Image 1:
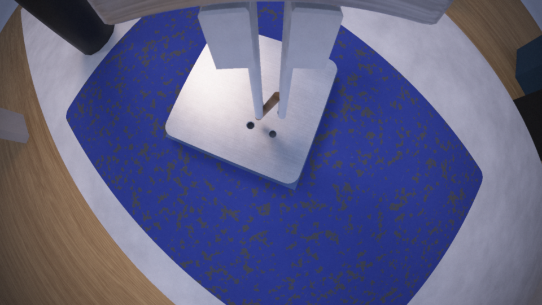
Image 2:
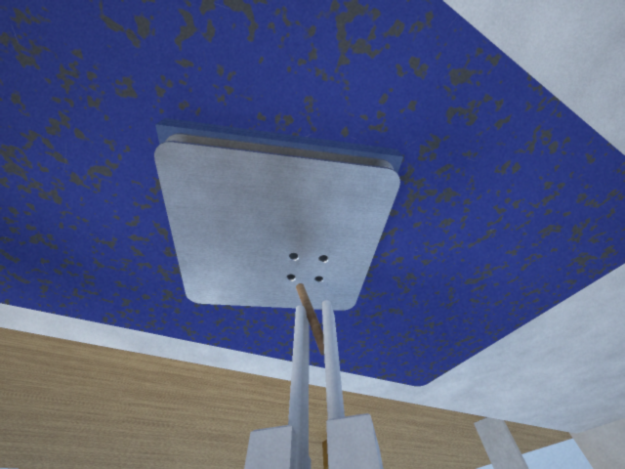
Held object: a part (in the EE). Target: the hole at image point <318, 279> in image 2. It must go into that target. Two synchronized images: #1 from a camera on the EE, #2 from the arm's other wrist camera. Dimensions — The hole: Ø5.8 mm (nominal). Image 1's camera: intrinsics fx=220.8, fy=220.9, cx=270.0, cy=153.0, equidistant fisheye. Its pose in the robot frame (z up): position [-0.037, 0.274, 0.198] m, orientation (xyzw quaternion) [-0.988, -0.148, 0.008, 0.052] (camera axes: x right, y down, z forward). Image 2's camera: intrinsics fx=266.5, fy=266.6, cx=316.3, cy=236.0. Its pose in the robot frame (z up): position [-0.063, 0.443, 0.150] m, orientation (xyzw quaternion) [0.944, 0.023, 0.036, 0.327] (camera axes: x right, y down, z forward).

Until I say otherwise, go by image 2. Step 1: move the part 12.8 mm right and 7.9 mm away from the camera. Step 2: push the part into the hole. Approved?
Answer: No. Swing the part's back end 16° left and 3° away from the camera, pivoting on its tip. Then make that move, and slide it straight in.
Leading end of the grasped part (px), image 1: (258, 117)
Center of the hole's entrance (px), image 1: (272, 133)
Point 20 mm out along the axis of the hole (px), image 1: (273, 128)
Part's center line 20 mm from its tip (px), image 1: (265, 109)
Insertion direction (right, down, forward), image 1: [0.00, 0.11, 0.99]
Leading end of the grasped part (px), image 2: (299, 286)
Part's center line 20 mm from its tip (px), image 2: (309, 310)
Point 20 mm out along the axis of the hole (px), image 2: (320, 303)
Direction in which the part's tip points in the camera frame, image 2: [-0.32, -0.54, 0.78]
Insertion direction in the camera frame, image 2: [-0.05, -0.62, 0.78]
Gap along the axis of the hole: 12.2 mm
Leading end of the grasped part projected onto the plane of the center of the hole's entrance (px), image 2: (299, 272)
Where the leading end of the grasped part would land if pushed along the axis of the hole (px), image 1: (259, 121)
